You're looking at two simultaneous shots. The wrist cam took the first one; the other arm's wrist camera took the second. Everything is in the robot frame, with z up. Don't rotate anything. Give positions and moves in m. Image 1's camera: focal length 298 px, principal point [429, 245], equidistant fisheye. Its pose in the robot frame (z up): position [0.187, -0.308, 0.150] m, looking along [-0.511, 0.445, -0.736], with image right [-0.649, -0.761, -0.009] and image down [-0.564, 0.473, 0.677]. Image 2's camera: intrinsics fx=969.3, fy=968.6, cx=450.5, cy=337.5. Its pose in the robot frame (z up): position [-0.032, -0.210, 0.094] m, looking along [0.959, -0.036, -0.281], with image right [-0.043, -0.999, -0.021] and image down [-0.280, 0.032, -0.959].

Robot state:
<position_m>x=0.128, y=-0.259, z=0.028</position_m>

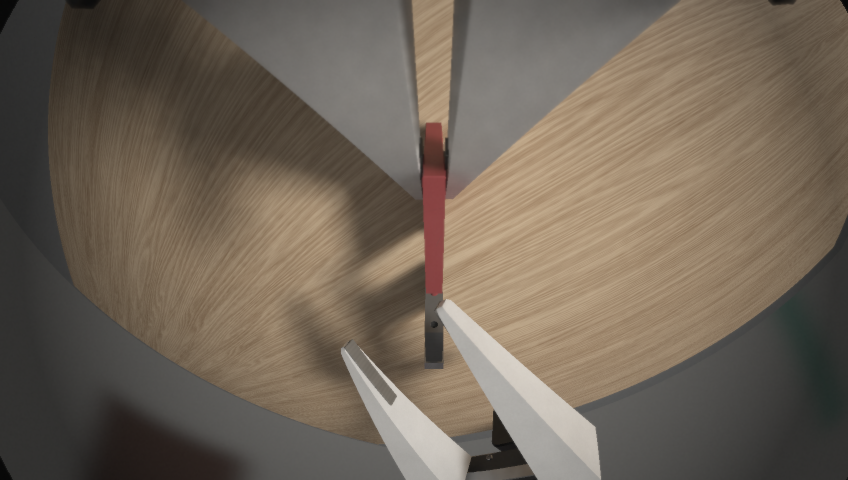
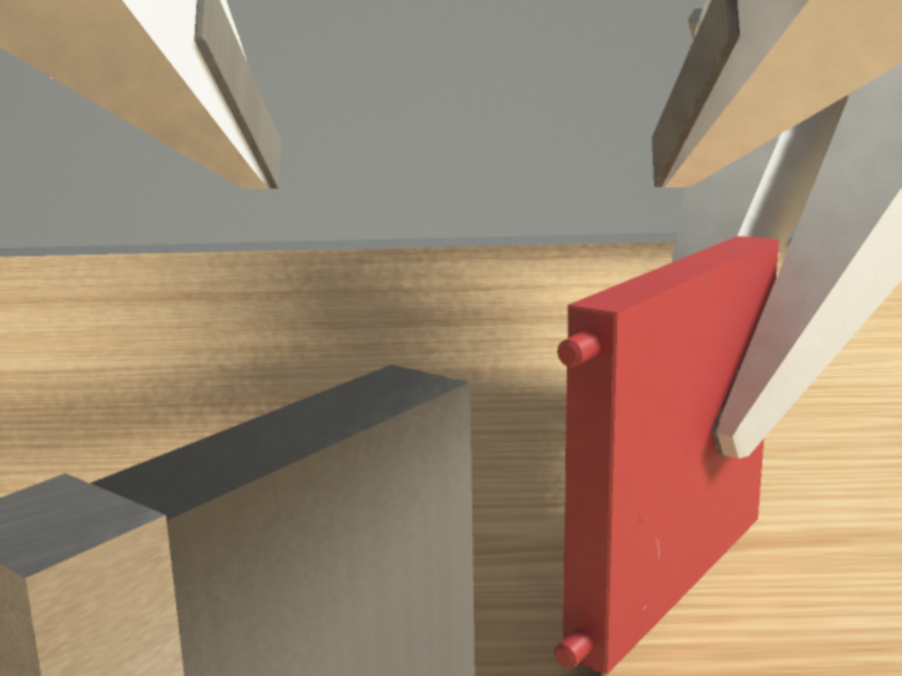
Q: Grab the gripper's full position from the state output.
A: x=0.128, y=-0.259, z=0.028

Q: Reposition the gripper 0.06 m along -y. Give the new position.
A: x=0.128, y=-0.319, z=0.028
